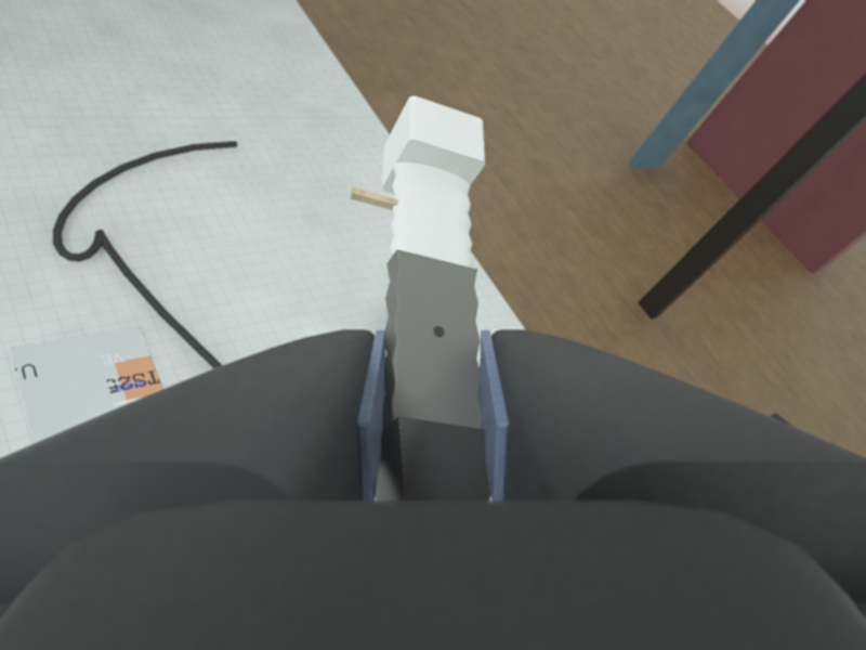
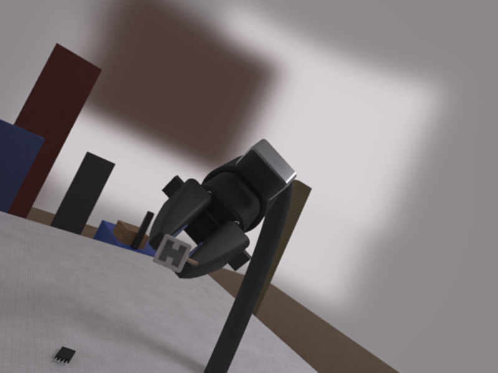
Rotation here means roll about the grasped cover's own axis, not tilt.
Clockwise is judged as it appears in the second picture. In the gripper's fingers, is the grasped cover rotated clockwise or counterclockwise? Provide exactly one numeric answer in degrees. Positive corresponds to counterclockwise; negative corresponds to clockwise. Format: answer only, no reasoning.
24
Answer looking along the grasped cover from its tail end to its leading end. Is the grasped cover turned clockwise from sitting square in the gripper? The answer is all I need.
yes
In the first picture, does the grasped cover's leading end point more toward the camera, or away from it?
away
